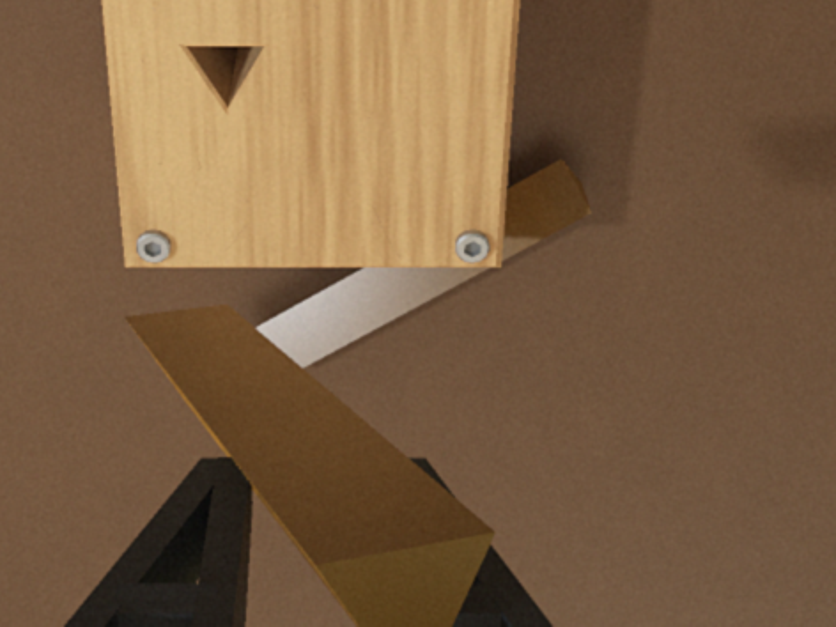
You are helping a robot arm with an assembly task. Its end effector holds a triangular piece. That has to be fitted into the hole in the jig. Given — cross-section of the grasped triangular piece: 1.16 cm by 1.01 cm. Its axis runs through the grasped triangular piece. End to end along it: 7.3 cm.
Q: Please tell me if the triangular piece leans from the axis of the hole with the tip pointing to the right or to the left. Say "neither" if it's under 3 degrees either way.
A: left

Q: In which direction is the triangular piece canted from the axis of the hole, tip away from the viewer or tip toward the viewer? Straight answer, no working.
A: away

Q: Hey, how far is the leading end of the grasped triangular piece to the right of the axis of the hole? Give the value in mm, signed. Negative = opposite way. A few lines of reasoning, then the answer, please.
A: Tip at (178, 339), hole at (226, 68)
Gap along the axis ≈ 75.3 mm
Pushed straight in, it lands at (225, 68)
Its miss has a component of 0.2 px to the left
Scale that way ≈ 6.29 px/mm
Offset = 0.2 / 6.29 = 0.0 mm
Final answer: 0.0

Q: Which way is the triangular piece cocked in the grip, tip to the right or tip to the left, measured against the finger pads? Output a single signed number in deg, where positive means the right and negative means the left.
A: -18
